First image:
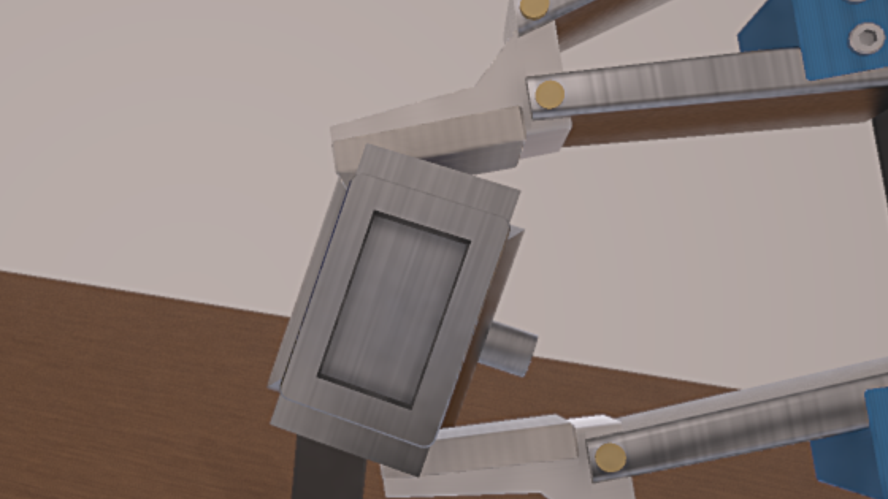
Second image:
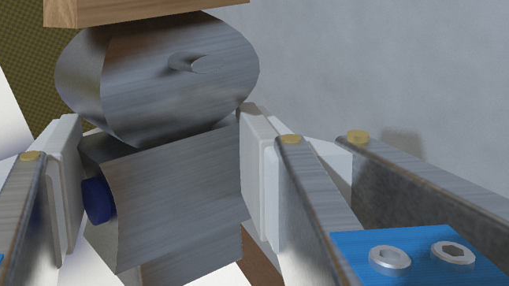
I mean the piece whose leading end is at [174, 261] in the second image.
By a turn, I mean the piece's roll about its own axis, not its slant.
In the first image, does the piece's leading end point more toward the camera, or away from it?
Toward
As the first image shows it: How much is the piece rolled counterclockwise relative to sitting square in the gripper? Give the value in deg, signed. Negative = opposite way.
-28
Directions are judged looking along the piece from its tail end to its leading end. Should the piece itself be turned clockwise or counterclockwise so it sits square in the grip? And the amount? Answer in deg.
Clockwise, 28°
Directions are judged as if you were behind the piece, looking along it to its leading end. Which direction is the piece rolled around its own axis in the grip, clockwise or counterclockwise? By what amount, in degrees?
Counterclockwise, 28°
